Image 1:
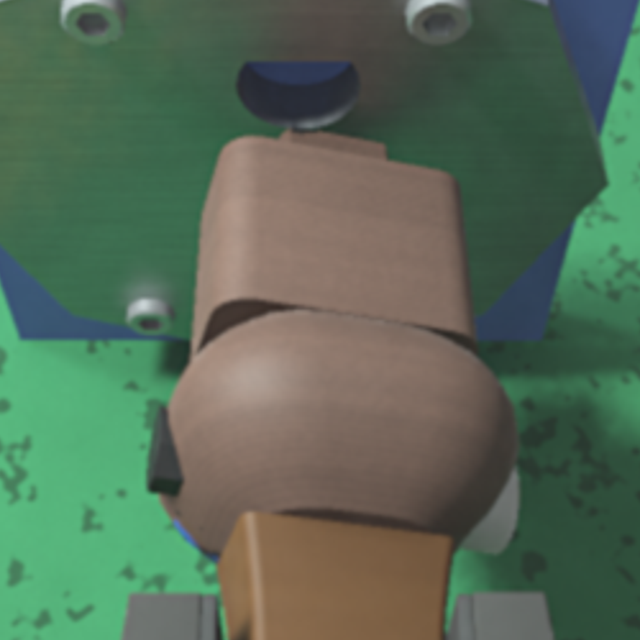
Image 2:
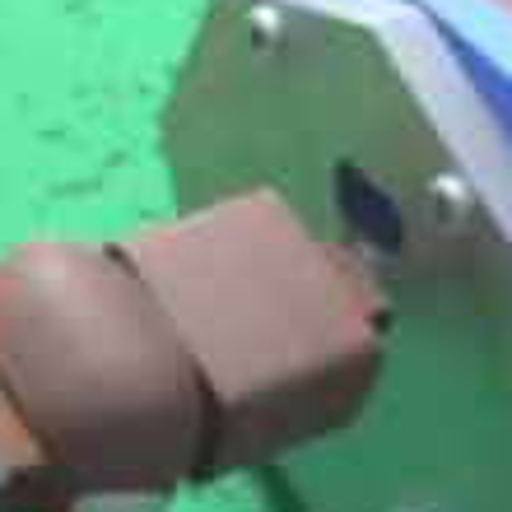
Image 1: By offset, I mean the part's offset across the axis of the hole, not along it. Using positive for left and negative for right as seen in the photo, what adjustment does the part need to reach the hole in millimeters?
+3.4 mm
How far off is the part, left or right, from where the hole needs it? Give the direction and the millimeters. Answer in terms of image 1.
3.4 mm right
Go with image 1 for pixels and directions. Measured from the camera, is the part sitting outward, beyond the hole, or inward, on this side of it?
Outward
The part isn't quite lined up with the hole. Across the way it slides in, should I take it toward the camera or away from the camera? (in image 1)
toward
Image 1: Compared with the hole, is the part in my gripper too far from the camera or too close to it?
It's too far from the camera.
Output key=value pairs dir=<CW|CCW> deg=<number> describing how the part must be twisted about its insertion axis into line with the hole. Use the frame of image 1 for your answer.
dir=CCW deg=14.8
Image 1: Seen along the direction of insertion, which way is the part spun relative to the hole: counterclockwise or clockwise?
It's spun clockwise.
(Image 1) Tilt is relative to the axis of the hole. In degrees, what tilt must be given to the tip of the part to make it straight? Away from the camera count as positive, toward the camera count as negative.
-3.9°
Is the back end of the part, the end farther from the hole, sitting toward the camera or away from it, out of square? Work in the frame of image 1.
Toward the camera
